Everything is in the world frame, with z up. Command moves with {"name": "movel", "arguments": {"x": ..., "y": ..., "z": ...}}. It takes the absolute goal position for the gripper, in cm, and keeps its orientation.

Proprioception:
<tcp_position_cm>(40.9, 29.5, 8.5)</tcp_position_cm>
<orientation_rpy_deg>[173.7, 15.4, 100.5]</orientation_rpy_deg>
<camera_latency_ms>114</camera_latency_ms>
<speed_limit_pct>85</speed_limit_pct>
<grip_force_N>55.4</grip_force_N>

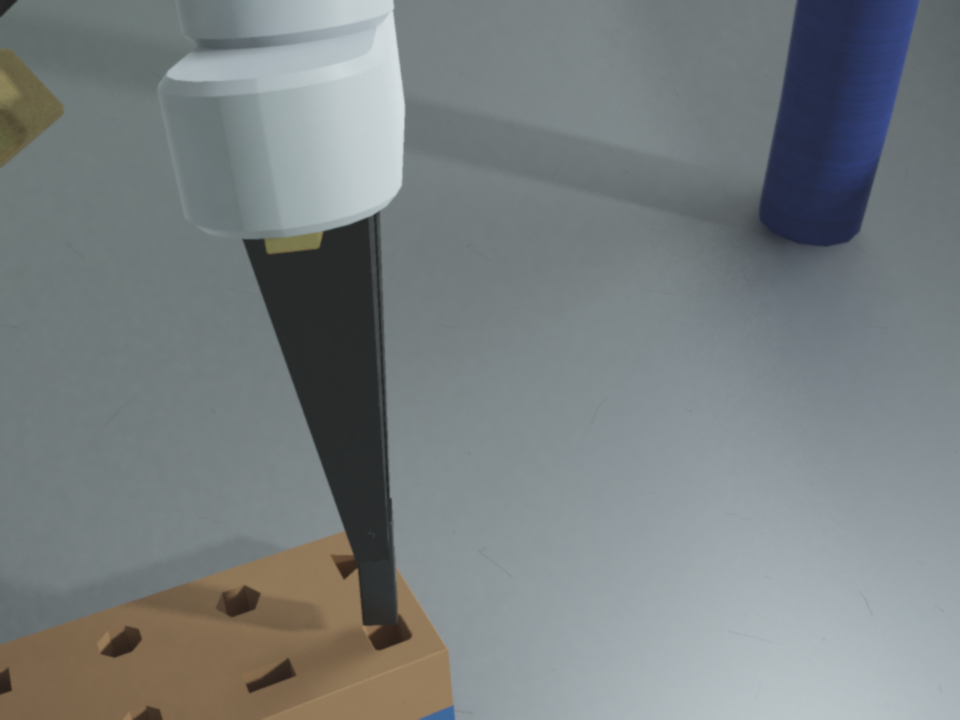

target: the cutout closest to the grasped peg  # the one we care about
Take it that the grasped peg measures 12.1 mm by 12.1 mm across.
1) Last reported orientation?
[173.7, 15.4, 100.5]
